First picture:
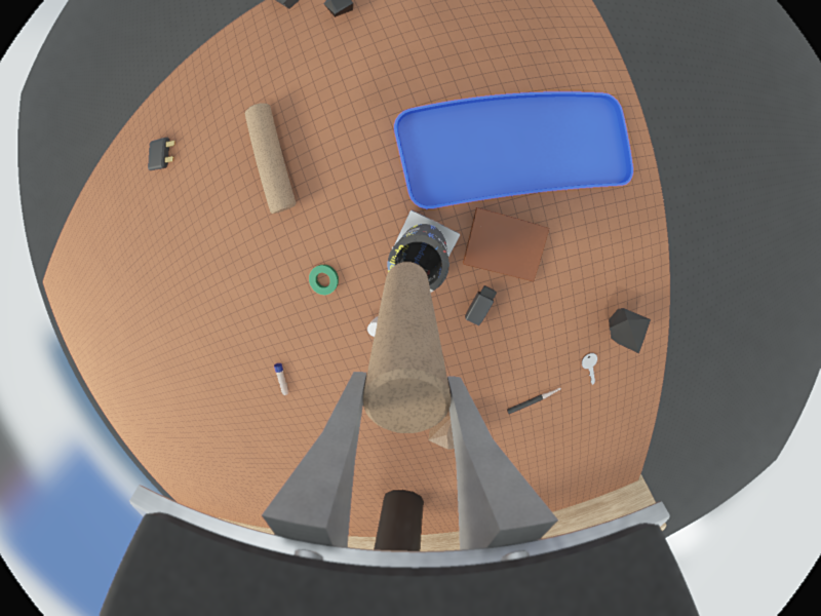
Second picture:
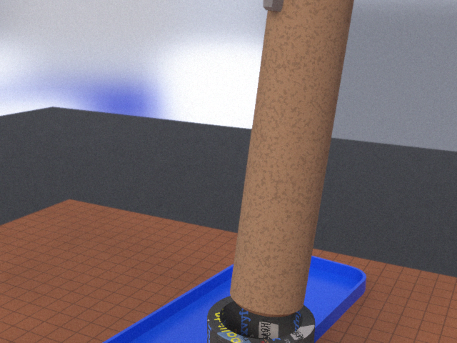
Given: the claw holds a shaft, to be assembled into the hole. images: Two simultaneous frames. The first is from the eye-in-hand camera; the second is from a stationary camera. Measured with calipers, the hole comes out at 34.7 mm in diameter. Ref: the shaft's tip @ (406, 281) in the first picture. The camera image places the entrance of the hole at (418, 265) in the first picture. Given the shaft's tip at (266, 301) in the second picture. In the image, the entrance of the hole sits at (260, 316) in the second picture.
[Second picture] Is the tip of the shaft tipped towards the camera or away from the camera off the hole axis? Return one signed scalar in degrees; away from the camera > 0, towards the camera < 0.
-3

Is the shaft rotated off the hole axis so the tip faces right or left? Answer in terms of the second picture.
Left

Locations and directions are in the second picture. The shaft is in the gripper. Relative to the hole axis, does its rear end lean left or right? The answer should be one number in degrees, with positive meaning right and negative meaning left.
6

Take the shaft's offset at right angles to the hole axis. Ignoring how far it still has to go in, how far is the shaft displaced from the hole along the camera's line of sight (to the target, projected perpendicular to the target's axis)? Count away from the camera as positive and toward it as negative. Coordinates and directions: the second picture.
-10.9 mm

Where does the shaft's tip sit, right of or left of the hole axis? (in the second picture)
Right

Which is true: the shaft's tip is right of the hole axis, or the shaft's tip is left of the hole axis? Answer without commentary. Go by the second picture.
Right
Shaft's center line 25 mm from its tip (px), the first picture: (406, 294)
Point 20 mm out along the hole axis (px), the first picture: (416, 272)
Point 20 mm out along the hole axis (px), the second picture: (262, 272)
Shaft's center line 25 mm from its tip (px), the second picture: (275, 241)
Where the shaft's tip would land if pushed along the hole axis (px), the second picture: (264, 330)
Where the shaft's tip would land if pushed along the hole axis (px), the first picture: (408, 276)

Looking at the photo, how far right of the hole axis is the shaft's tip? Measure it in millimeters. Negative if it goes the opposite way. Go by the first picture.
-3.9

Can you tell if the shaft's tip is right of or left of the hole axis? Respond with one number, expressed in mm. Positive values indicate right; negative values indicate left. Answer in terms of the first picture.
-3.9
